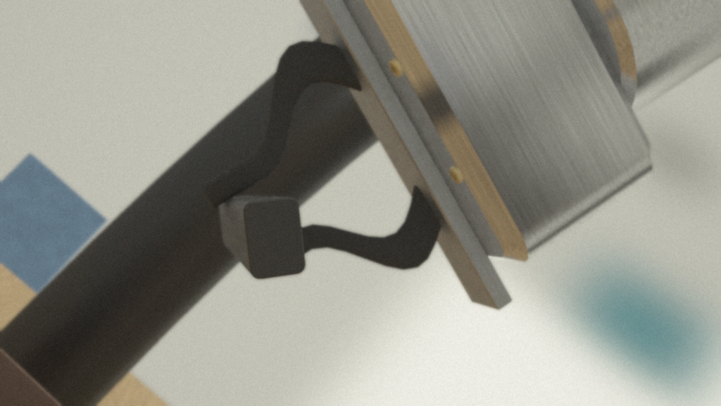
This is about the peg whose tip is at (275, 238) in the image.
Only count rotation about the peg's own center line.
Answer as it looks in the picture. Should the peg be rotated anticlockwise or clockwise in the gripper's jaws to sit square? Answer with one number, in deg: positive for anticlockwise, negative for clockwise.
+24
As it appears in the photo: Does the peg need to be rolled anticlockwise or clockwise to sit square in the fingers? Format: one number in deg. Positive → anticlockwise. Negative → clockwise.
+24
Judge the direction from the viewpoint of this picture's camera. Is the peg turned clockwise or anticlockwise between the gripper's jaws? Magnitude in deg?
24 degrees clockwise
